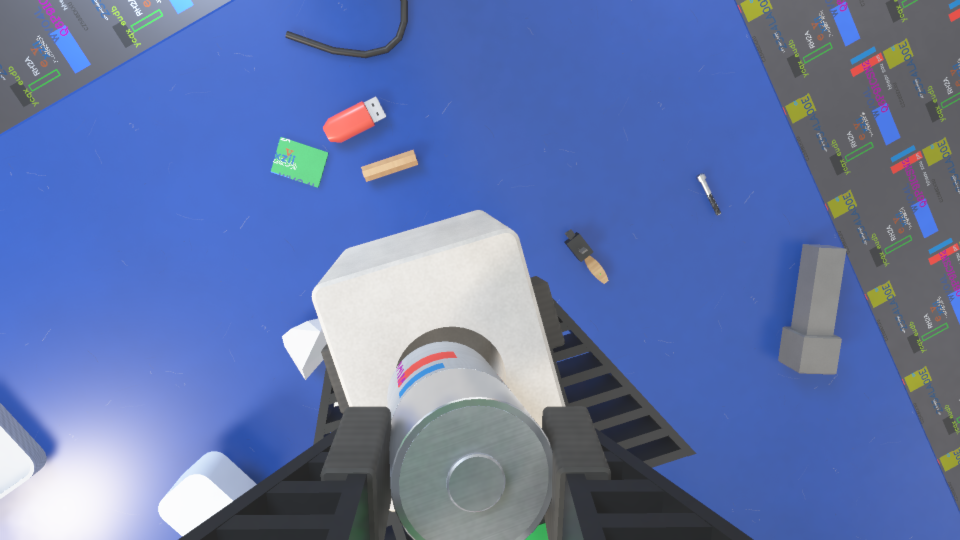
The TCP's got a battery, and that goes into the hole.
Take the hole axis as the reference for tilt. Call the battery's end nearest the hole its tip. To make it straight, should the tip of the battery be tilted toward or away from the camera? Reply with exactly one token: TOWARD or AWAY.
TOWARD
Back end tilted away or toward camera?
toward
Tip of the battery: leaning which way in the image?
Left
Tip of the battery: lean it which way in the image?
Right
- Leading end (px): (443, 396)
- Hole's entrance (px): (450, 381)
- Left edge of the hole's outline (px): (394, 390)
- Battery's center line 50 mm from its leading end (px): (475, 480)
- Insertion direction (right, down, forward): [-0.11, -0.16, 0.98]
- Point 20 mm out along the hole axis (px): (456, 412)
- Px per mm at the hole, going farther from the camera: 3.8
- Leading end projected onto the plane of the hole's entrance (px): (441, 381)
